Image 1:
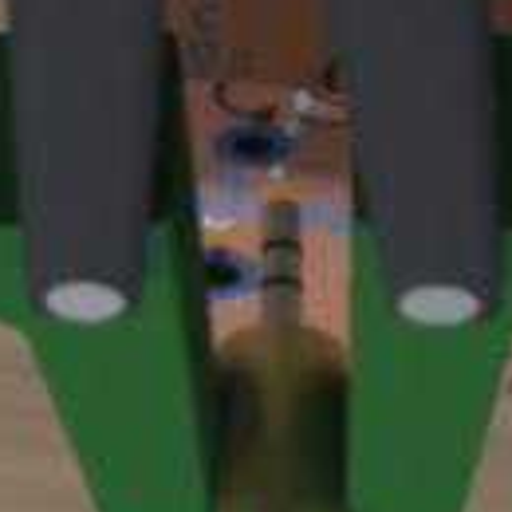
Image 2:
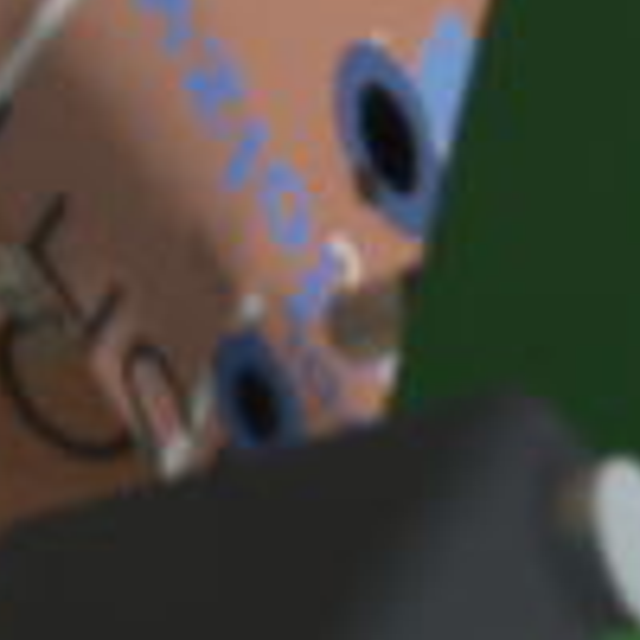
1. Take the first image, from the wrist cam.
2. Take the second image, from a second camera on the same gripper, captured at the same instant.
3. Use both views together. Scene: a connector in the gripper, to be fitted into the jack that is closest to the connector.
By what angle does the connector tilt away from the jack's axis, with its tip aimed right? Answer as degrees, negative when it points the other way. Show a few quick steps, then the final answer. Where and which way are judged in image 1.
Tip at (281, 205)
20 mm back along its center line: (281, 419)
If it were straight, that would be at (277, 419)
The difference has a component of 3.9 px right
At about 12.54 px/mm, that's 3.9 / 12.54 = 0.3 mm
Its rear end leans asin(0.3 / 20) = 1° that way, so its tip points left
Answer: -1
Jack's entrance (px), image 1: (253, 145)
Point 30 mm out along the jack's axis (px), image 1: (245, 464)
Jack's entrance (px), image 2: (255, 404)
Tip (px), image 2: (339, 330)
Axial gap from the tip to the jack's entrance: 5.9 mm
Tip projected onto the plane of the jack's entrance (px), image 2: (227, 364)
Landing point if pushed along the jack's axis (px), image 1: (282, 147)
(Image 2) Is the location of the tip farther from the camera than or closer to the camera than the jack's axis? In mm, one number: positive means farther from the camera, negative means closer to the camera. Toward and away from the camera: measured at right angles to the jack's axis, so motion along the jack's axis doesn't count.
-1.3
